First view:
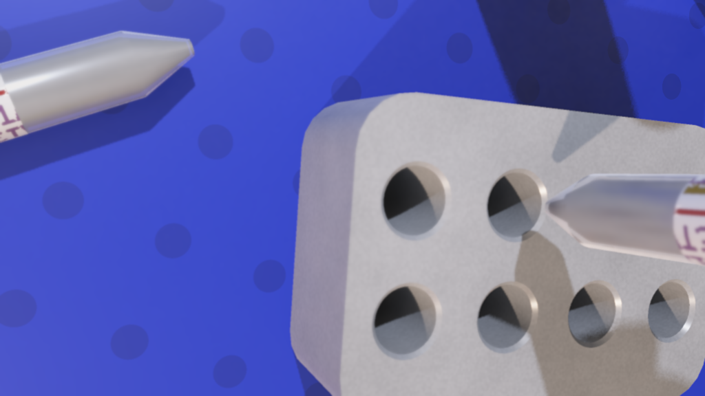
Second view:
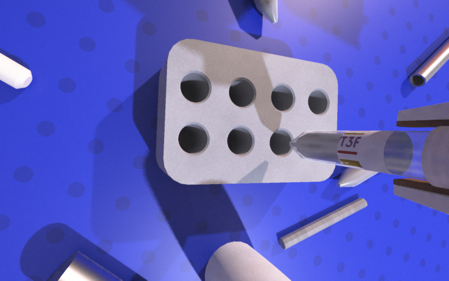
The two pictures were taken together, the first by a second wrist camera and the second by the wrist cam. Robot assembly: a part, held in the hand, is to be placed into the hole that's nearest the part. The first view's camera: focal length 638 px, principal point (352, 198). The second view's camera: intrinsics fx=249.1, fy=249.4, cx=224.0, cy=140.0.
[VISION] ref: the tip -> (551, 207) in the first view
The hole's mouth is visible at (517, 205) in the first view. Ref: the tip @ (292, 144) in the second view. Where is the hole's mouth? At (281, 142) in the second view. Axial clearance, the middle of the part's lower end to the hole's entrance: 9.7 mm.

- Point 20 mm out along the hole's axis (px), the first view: (587, 216)
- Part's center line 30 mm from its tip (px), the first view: (683, 217)
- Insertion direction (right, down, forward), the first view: [-0.38, -0.08, 0.92]
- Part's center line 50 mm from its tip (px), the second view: (395, 152)
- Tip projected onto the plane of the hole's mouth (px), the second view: (280, 143)
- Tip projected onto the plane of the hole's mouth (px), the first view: (520, 202)
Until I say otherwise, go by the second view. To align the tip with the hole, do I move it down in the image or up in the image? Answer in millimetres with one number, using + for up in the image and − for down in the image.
+0.5
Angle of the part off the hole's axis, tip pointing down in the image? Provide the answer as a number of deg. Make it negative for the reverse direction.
-3
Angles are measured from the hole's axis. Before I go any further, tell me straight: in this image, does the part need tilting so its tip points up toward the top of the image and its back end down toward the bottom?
No
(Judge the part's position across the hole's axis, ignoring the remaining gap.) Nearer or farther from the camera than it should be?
nearer
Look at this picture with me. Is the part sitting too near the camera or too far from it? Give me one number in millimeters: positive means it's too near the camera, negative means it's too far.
+0.7 mm
